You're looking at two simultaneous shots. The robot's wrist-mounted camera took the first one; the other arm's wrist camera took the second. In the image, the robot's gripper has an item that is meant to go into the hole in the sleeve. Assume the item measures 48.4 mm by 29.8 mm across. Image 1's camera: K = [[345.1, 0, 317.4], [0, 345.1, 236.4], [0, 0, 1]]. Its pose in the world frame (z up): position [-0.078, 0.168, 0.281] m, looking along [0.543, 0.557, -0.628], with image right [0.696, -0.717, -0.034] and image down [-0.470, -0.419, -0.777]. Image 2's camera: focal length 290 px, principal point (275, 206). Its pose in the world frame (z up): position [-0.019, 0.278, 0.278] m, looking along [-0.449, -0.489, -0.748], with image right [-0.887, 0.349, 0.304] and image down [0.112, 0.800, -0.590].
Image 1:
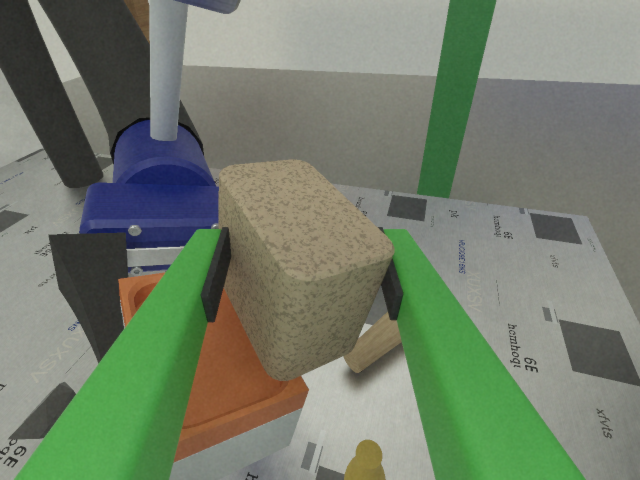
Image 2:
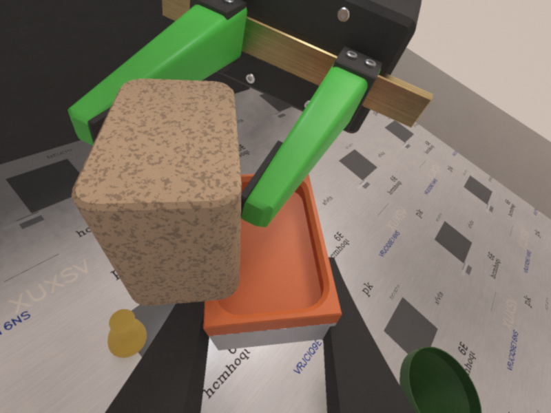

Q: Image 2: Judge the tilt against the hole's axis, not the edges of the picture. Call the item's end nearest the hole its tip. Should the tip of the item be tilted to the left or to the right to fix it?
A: The tip should be tilted to the right.
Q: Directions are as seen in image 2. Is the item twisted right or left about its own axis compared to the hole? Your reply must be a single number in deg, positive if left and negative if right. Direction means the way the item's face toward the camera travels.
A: -1.6
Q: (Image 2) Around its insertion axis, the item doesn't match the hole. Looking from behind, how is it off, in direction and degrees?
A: Counter-clockwise by 1.6°
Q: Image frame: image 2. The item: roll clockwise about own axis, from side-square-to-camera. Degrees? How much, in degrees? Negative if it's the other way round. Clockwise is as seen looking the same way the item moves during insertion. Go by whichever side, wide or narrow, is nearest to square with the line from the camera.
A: 11.5
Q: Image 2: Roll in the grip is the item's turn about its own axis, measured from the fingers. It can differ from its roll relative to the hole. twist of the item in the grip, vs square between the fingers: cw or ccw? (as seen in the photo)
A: ccw
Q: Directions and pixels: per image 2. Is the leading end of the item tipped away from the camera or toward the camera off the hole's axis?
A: toward
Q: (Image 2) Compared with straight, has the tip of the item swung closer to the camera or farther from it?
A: closer
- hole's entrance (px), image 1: (205, 328)
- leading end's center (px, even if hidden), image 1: (282, 305)
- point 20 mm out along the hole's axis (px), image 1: (210, 275)
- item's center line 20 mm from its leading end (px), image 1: (291, 260)
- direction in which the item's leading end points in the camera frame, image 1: [-0.18, 0.78, 0.60]
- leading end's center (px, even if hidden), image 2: (190, 232)
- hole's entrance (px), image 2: (265, 233)
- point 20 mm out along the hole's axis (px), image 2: (264, 196)
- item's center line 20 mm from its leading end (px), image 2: (182, 188)
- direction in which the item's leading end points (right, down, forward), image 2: [-0.10, 0.67, 0.73]
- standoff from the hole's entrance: 3.0 mm
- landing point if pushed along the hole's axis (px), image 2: (192, 237)
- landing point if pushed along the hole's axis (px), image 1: (280, 312)
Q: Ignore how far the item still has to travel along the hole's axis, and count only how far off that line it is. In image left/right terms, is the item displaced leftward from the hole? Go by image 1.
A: No
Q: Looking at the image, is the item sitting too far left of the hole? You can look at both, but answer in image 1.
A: No
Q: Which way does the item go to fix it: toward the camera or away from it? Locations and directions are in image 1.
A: Toward the camera, 10.7 mm.
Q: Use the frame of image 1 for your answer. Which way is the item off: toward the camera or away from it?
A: Away from the camera, 10.7 mm.
